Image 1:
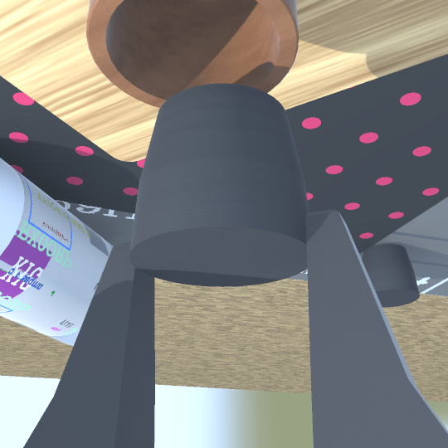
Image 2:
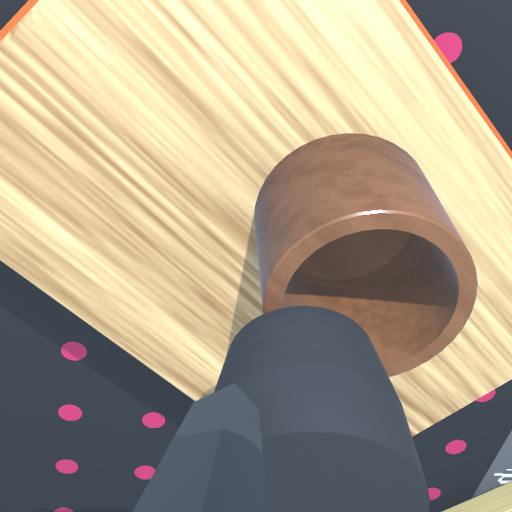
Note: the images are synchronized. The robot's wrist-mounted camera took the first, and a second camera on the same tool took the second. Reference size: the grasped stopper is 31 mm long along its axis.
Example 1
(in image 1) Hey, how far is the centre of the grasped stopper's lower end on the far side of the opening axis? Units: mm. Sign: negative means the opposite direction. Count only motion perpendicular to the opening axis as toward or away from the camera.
15

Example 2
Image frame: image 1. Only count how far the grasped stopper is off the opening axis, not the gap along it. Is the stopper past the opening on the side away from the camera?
Yes
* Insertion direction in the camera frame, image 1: [0.00, -0.90, 0.44]
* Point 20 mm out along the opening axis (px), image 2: (394,380)
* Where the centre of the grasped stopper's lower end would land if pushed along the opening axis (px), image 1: (222,98)
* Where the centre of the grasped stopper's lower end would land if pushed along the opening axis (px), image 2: (297,340)
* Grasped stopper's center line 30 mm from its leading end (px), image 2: (309,505)
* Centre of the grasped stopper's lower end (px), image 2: (300,363)
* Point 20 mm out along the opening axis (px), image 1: (190,134)
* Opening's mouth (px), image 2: (370,304)
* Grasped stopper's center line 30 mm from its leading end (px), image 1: (222,256)
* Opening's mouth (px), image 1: (193,49)
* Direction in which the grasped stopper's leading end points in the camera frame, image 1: [0.00, -0.92, 0.38]
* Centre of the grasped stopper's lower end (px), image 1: (222,122)
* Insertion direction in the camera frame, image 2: [-0.07, -0.56, 0.83]

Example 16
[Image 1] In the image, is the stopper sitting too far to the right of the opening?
Yes

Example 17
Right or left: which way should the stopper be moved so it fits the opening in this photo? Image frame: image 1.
left

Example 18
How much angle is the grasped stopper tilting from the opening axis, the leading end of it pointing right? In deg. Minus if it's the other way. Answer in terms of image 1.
-0.3

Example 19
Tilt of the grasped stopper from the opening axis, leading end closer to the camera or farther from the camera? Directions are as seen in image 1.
Closer
